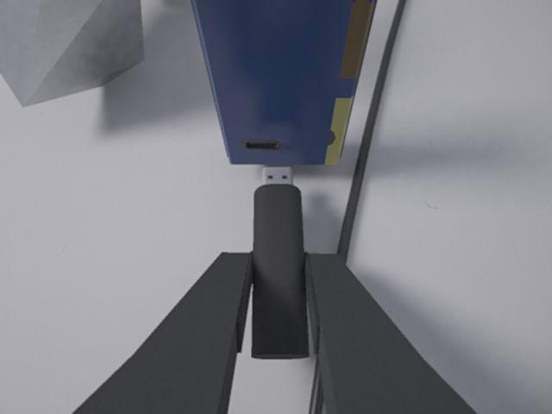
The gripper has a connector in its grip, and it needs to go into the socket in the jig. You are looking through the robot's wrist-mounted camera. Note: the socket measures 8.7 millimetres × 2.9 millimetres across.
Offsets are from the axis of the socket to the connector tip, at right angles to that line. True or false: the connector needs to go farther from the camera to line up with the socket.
False
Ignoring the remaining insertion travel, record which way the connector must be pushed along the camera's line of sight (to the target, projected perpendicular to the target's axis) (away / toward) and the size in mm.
Toward, 5.6 mm
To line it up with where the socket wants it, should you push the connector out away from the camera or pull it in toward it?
Pull in
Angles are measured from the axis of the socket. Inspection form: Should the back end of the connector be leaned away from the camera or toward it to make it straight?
The back end should be leaned 2° away from the camera.
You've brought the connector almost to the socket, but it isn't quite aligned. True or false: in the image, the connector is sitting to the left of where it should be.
False
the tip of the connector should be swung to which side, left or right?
right
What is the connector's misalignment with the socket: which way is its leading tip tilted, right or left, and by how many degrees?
Left, 2 degrees
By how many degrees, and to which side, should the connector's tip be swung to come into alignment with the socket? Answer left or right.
2 degrees, right
